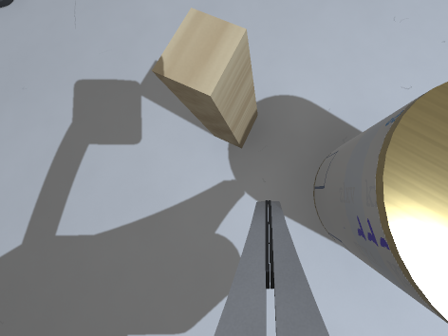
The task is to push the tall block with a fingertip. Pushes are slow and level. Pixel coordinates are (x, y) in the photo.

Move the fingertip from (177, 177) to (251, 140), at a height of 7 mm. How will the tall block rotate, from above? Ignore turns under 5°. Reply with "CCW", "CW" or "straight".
CCW
